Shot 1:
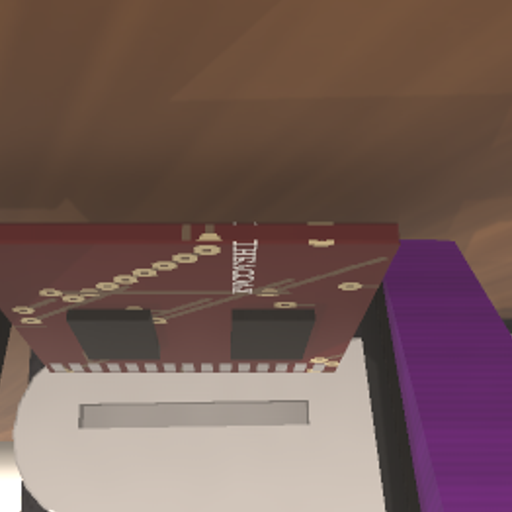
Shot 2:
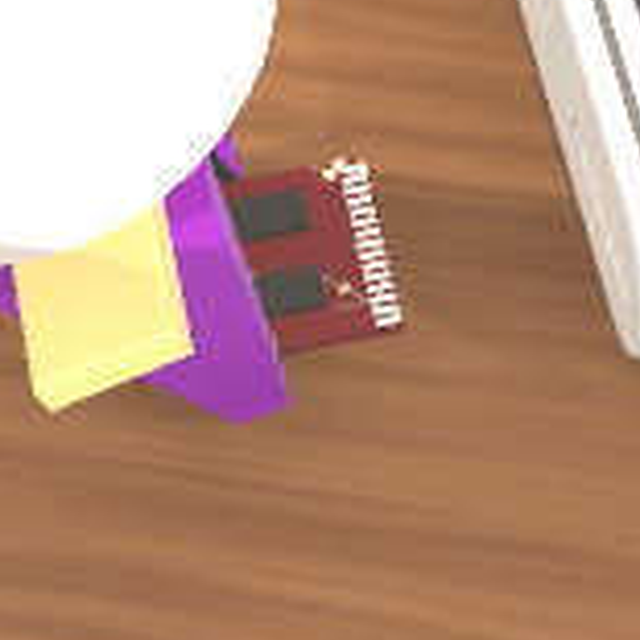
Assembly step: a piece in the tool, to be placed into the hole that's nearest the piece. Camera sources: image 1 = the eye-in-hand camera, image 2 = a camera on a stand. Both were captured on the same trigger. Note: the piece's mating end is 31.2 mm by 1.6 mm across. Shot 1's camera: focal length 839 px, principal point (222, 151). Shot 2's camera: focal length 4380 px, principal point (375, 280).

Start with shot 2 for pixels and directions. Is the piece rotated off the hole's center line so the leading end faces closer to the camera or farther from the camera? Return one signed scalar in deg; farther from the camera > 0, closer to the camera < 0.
-6.1
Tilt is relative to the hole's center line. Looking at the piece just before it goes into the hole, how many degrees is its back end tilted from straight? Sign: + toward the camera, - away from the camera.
-6.1°
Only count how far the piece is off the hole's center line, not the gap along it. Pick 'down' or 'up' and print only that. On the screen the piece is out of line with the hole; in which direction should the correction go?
up
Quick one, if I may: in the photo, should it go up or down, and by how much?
Up, 1.0 mm
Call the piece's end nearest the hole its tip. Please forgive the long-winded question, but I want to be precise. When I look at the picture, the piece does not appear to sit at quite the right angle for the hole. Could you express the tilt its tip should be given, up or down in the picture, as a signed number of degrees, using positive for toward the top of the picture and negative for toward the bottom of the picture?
-3.5°
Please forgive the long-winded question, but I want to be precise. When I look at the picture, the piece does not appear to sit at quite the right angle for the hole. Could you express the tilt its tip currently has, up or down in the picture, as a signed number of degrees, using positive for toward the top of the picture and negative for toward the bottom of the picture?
+3.5°
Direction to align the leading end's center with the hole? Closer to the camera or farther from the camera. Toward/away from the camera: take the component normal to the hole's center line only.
Closer
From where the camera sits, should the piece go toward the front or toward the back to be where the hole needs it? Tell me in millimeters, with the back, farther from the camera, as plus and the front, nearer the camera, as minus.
-3.5 mm
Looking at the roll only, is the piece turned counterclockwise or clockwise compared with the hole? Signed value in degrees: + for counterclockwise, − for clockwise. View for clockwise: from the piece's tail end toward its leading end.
-0.8
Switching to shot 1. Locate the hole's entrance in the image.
(193, 414)
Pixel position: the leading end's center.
(192, 365)
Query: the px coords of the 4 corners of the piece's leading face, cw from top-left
(51, 358), (333, 358), (334, 372), (50, 372)
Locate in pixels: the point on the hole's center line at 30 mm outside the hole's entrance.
(180, 398)
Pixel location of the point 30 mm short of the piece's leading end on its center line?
(180, 274)
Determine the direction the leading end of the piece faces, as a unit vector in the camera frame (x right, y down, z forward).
[0.00, 0.46, 0.89]
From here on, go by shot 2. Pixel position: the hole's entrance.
(598, 206)
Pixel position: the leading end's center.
(384, 241)
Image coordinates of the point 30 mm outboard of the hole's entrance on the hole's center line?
(393, 233)
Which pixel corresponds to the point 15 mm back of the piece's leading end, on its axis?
(281, 262)
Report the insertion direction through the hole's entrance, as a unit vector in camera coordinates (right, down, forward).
[0.98, -0.13, 0.15]
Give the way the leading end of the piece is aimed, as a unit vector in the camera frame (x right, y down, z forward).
[0.98, -0.19, 0.05]
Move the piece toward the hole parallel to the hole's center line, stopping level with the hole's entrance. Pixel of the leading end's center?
(594, 213)
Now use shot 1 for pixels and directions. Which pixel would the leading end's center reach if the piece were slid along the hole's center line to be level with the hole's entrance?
(203, 389)
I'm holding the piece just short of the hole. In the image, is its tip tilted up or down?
Down
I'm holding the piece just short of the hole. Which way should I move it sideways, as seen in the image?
Left.
